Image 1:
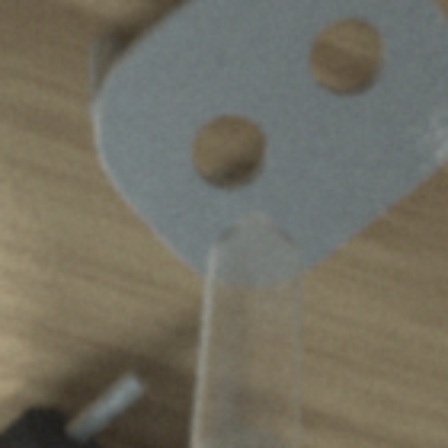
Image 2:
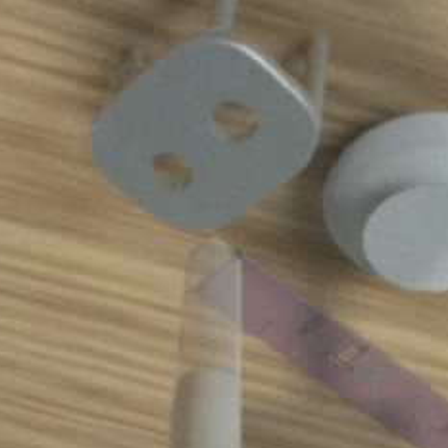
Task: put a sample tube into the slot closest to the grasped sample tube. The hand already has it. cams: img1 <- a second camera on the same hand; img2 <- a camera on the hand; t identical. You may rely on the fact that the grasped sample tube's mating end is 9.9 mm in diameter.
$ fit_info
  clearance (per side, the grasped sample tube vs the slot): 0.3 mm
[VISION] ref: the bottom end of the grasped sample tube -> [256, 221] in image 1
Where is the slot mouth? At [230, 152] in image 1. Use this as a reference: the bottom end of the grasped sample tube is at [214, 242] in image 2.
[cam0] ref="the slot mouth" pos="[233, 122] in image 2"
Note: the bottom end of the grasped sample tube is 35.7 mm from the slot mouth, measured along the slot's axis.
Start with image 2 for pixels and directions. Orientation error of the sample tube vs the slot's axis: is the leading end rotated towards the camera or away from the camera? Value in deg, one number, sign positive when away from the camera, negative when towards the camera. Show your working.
If it were straight, the sample tube would be seen about 42° from end-on
It's seen about 30° from end-on
Its rear end leans 42 - 30 = 12° towards the camera, so its leading end points away from the camera
So: 12

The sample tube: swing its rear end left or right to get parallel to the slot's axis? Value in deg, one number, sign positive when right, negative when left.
-4

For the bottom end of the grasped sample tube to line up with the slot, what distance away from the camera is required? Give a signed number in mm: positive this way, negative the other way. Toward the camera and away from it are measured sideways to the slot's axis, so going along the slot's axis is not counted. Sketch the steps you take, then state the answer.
Image 2: leading end at [214, 242], slot at [233, 122]
Image 1: leading end at [256, 221], slot at [230, 152]
Let g be the gap along the axis, d the offset away from image 2's camera, and s the offset to the right in image 2
s ≈ 1.0 mm
In image 2 it looks 22.5 mm out along the axis: 0.57 g + 0.82 d = 22.5
In image 1 it looks 8.3 mm out along the axis: 0.31 g - 0.81 d - 0.5 s = 8.3
Solving: g = 35.5 mm, d = 2.7 mm
So: -2.7

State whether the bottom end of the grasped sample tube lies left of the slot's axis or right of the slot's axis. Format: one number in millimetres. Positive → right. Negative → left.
1.0
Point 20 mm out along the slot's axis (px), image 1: [244, 201]
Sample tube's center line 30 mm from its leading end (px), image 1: [249, 374]
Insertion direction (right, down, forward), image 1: [-0.10, -0.39, 0.91]
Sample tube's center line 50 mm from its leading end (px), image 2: [206, 415]
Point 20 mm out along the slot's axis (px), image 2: [221, 179]
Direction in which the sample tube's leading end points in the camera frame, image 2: [0.02, -0.55, 0.84]
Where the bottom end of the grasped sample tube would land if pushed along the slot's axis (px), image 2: [235, 134]
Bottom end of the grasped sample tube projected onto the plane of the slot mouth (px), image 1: [229, 131]

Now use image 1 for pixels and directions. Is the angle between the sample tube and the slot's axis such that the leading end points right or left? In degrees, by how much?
Right, 10 degrees
